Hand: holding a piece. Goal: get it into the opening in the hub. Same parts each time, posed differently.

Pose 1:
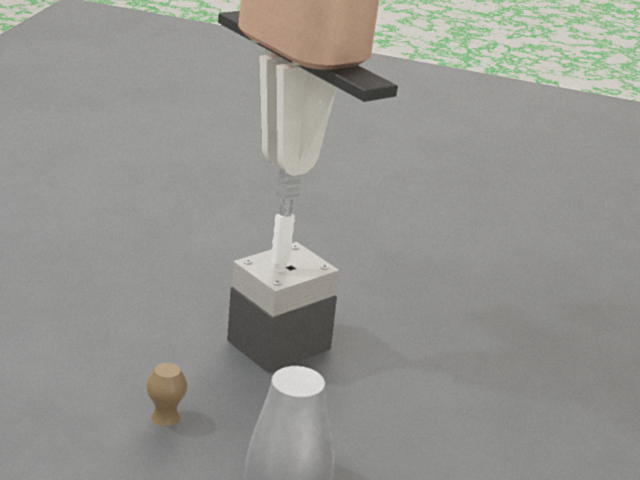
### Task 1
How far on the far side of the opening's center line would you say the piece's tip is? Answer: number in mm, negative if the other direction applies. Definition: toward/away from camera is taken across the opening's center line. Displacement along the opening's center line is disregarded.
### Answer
-5

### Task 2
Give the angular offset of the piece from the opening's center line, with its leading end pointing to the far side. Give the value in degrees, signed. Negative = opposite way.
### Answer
-8

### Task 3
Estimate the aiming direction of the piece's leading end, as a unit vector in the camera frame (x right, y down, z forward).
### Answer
[-0.11, 0.93, 0.34]

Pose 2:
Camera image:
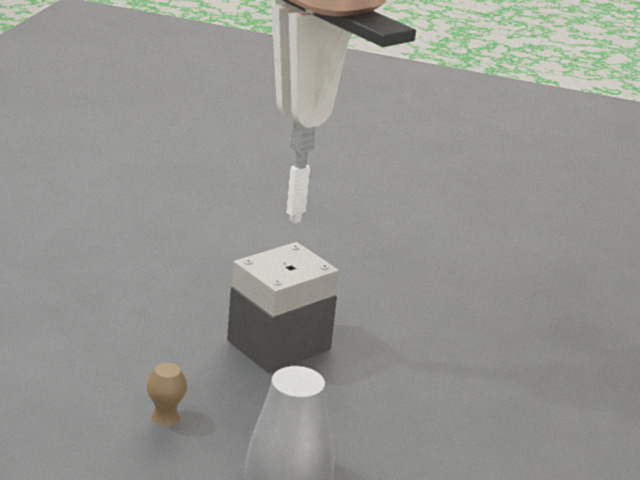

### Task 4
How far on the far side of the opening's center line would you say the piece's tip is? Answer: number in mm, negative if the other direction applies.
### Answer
0

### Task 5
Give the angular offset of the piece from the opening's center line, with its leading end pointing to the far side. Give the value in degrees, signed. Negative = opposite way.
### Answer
0

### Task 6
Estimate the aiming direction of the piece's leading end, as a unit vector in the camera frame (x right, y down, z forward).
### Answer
[-0.09, 0.88, 0.47]

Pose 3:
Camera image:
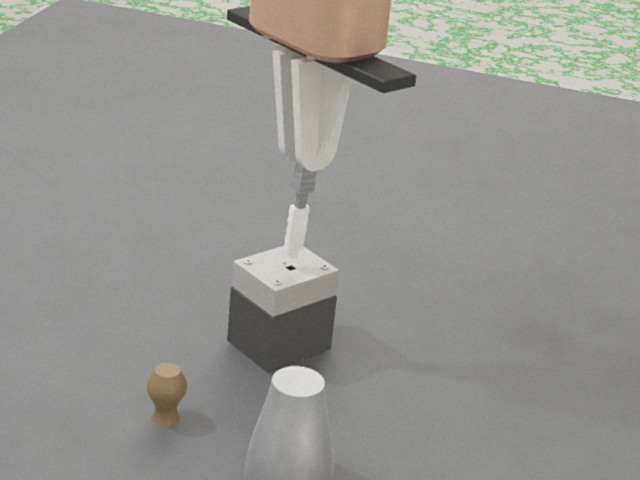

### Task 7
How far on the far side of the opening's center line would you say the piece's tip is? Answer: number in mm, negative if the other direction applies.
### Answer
0

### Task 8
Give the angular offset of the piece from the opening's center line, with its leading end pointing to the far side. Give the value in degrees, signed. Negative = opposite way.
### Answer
3

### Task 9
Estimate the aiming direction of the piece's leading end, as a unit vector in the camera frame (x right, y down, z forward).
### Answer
[-0.14, 0.85, 0.51]

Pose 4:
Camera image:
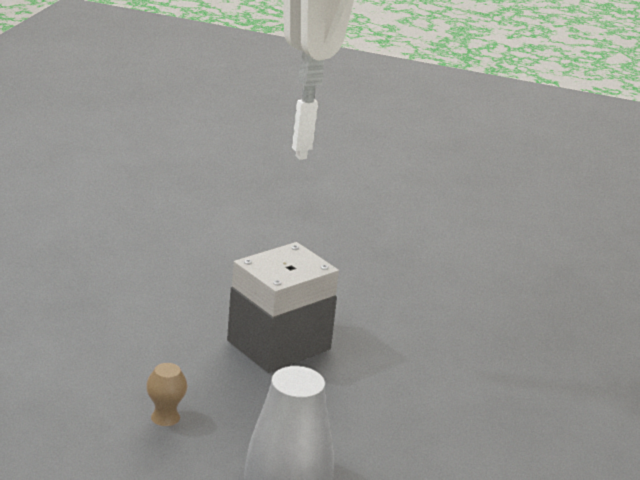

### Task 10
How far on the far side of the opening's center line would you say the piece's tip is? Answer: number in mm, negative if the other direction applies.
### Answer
-2

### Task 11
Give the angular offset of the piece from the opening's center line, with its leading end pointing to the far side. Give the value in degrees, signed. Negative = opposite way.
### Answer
2

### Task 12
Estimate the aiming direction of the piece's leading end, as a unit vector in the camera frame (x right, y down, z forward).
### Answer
[-0.11, 0.86, 0.49]

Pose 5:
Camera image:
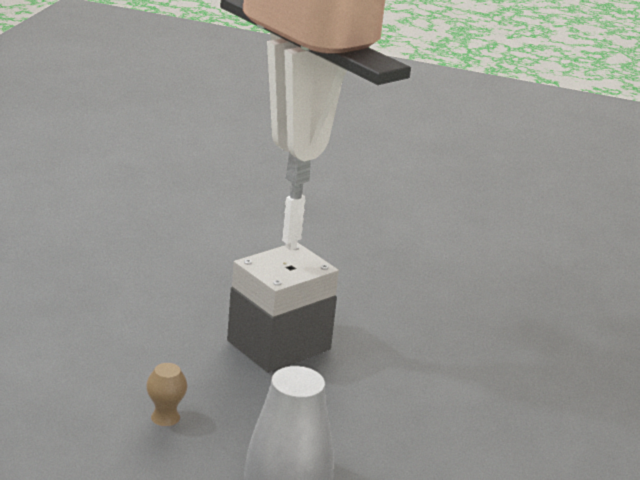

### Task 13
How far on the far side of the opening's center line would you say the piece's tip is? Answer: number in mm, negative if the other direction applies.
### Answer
1

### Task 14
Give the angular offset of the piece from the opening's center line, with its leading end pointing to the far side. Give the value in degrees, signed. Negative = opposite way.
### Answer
4

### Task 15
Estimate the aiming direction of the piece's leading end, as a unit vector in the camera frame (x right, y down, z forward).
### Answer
[-0.09, 0.85, 0.52]

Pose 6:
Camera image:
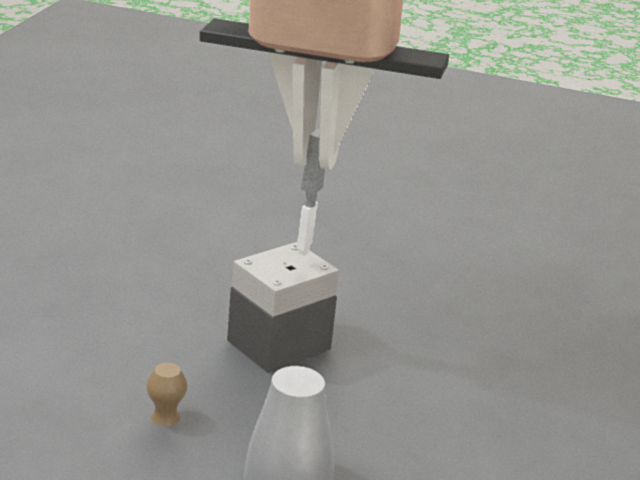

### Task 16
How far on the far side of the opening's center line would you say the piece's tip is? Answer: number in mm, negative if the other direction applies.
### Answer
5

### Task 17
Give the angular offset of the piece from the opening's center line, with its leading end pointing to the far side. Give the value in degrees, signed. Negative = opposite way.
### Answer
7

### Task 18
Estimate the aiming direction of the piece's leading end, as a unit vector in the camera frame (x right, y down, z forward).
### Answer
[-0.11, 0.81, 0.57]

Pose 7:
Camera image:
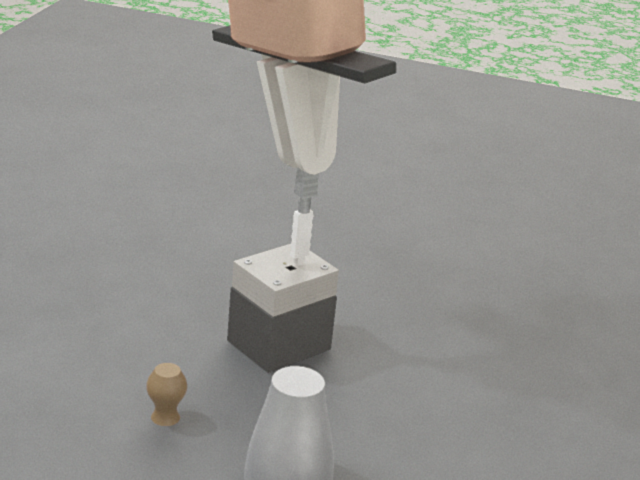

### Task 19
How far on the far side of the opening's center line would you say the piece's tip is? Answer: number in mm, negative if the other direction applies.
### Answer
3

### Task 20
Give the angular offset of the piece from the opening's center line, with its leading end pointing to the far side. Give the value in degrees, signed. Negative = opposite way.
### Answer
0

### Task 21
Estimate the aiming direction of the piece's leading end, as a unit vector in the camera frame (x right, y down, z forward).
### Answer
[-0.09, 0.88, 0.47]

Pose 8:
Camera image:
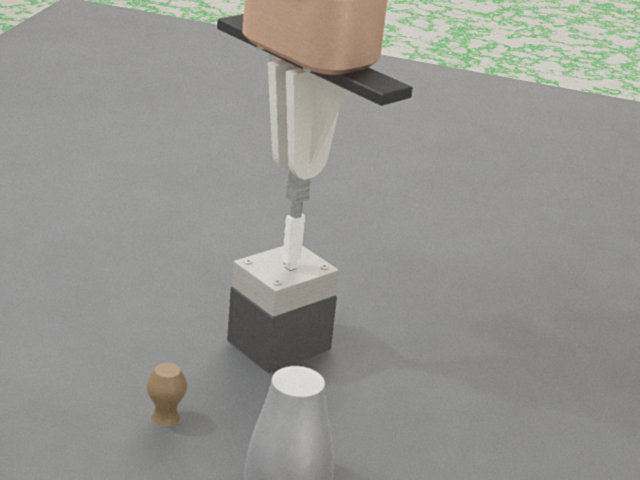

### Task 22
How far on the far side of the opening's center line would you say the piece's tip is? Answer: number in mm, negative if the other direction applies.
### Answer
0

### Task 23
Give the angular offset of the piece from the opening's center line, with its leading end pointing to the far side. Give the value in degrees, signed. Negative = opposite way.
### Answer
0

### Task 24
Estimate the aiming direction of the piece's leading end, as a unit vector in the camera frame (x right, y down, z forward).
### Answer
[-0.09, 0.88, 0.47]
